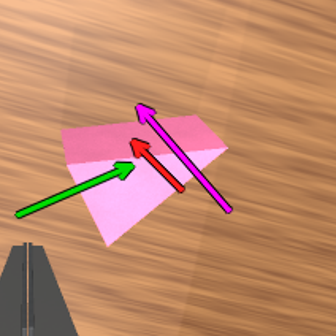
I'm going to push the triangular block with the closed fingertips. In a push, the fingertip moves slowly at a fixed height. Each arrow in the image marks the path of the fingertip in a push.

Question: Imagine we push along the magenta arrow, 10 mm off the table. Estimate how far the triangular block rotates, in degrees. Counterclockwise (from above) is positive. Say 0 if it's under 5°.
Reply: 59
